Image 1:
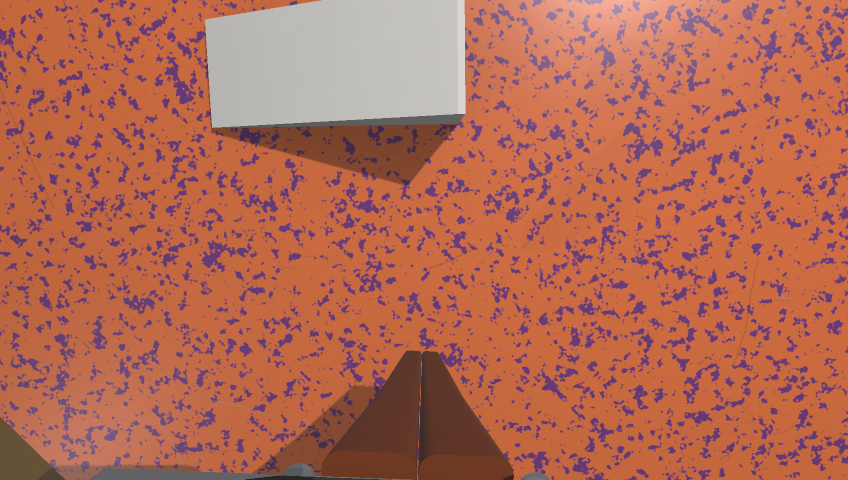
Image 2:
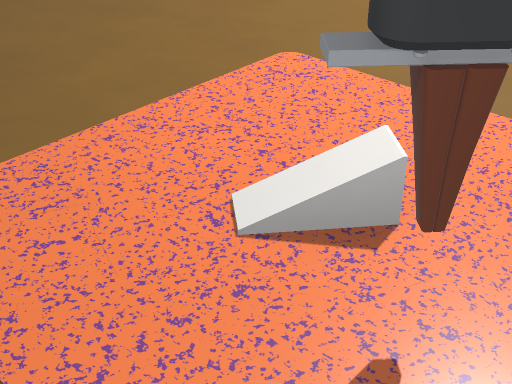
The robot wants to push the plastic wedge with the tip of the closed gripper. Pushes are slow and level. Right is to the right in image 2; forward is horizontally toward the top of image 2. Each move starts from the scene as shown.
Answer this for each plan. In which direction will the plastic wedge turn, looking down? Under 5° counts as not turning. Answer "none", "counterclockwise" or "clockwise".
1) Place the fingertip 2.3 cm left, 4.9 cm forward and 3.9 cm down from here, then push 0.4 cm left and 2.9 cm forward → none
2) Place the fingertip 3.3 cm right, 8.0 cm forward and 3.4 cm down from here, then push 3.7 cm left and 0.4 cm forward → none
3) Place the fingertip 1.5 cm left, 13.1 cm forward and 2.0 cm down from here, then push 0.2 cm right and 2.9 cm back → clockwise
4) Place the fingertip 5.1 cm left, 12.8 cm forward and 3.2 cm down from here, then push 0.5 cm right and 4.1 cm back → counterclockwise
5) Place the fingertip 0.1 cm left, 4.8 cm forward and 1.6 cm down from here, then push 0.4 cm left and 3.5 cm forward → counterclockwise
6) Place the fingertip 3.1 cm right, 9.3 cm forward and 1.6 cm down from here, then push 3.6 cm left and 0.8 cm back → none
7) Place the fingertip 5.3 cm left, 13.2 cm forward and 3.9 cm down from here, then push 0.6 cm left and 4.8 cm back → counterclockwise
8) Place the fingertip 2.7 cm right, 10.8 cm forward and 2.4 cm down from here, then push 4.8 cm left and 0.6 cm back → counterclockwise
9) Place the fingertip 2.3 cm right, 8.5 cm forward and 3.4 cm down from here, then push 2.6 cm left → none
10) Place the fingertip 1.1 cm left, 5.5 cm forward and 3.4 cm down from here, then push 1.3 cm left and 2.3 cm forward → none
